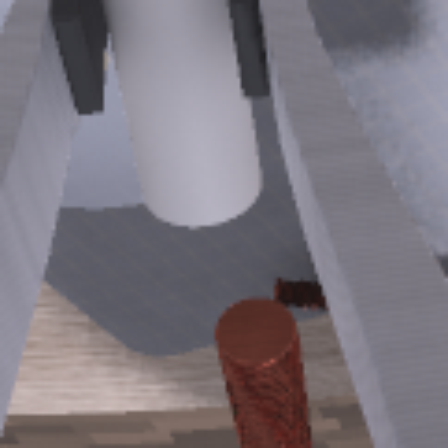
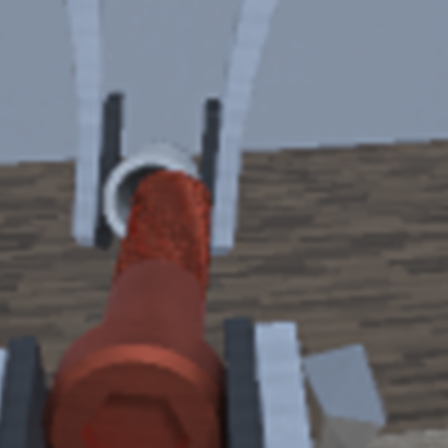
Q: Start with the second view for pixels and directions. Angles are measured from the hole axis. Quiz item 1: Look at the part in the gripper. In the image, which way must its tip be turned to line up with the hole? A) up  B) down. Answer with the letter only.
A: B
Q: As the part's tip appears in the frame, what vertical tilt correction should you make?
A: Tip tilted down
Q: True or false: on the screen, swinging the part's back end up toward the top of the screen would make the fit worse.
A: False
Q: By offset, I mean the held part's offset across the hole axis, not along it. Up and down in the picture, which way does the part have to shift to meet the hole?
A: Down
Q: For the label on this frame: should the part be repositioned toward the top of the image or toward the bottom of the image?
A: Bottom
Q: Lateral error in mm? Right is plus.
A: 3.3 mm
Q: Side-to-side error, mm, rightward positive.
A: 3.3 mm
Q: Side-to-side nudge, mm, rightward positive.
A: -3.3 mm
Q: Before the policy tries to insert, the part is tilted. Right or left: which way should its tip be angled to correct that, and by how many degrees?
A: Left, 2 degrees
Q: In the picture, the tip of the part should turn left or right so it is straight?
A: left
